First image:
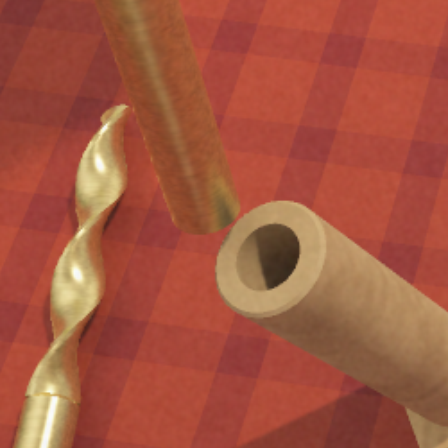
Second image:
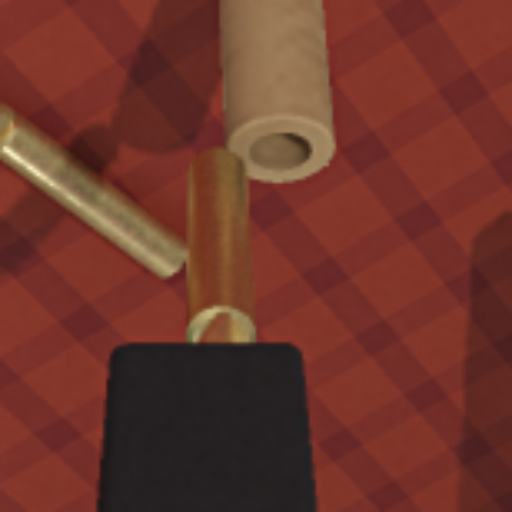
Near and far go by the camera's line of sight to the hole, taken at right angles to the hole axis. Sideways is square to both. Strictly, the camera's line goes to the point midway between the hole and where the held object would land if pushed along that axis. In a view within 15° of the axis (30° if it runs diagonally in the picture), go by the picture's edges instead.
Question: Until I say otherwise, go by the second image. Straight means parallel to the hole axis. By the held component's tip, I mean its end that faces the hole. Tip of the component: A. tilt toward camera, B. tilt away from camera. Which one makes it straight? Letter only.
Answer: A
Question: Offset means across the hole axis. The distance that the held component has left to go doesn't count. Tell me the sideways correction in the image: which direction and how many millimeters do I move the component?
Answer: Right, 7 mm
